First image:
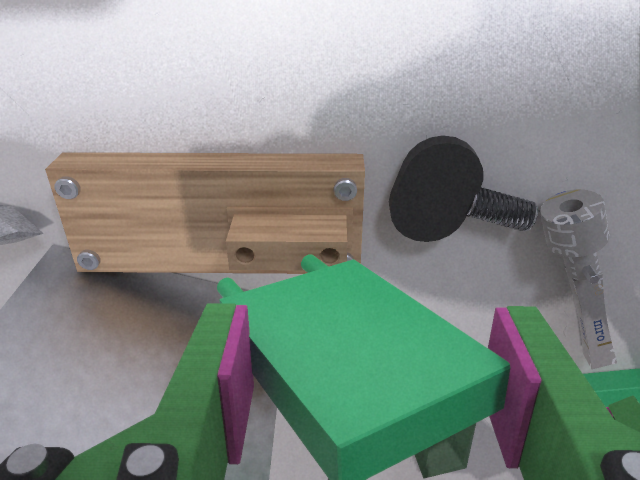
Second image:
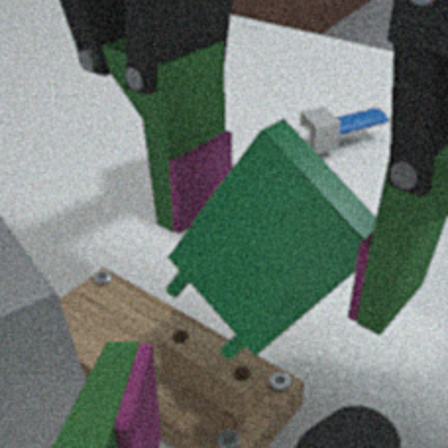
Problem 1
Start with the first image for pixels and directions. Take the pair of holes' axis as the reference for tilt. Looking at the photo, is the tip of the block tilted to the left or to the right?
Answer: To the left.
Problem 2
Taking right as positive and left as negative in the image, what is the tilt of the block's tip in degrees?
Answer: -28°
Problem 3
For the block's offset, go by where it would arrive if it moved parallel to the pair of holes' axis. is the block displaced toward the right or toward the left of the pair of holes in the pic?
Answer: toward the left
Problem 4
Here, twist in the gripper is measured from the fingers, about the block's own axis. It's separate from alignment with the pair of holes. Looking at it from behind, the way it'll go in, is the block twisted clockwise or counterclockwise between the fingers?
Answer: counterclockwise
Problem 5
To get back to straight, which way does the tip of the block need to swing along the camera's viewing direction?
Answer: Toward the camera
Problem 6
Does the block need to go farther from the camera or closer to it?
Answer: Farther from the camera, by 0.7 mm.
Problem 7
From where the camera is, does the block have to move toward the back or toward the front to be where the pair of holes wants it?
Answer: back
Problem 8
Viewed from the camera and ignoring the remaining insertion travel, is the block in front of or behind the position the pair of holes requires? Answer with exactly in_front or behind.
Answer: in_front
